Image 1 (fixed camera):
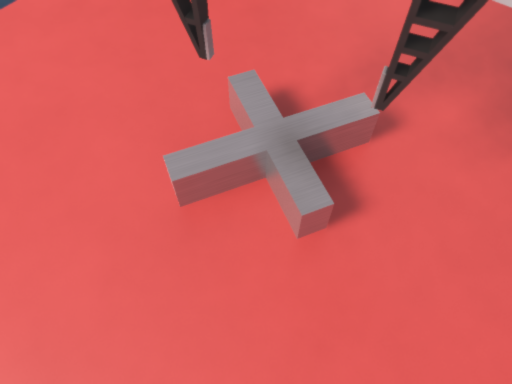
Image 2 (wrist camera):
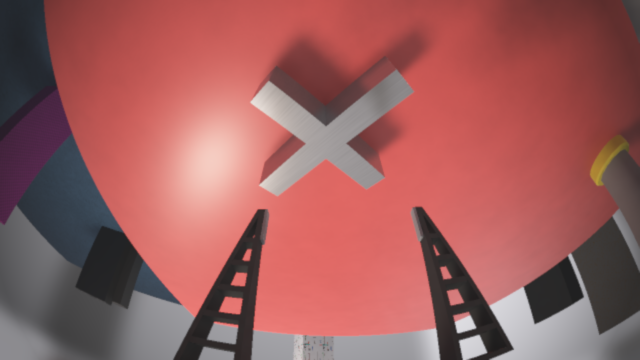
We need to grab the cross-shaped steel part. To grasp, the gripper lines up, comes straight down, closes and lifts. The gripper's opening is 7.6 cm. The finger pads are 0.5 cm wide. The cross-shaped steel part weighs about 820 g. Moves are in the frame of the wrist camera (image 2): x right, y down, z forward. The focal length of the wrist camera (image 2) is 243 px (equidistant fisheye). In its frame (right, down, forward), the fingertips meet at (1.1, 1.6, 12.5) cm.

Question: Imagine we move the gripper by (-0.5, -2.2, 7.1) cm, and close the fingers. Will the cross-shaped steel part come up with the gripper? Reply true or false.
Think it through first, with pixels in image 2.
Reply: Open fingertips: (280, 173) and (374, 172)
Their height above the table: 1.1 cm
Way in: a finger hits the cross-shaped steel part at (277, 190).
Answer: false

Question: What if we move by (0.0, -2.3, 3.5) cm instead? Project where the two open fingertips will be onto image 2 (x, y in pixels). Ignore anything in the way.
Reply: (279, 169) and (393, 168)

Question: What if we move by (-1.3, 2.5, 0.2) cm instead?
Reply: (247, 254) and (385, 253)

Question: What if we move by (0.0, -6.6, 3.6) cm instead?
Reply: (281, 107) and (390, 107)

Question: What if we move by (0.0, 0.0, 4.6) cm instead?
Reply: (282, 203) and (388, 202)

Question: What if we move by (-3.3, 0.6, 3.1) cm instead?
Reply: (230, 213) and (344, 214)

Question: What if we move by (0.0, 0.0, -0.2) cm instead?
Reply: (268, 212) and (412, 209)

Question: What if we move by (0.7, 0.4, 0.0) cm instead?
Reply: (281, 219) and (421, 216)

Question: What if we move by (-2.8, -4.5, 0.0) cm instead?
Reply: (220, 128) and (360, 124)
